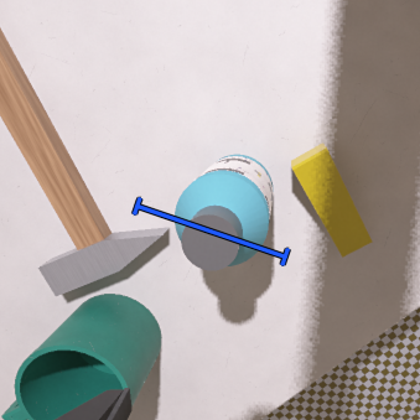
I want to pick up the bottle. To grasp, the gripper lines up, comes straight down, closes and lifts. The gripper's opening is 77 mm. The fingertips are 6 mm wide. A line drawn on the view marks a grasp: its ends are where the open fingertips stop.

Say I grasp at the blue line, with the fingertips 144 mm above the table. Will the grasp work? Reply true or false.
true
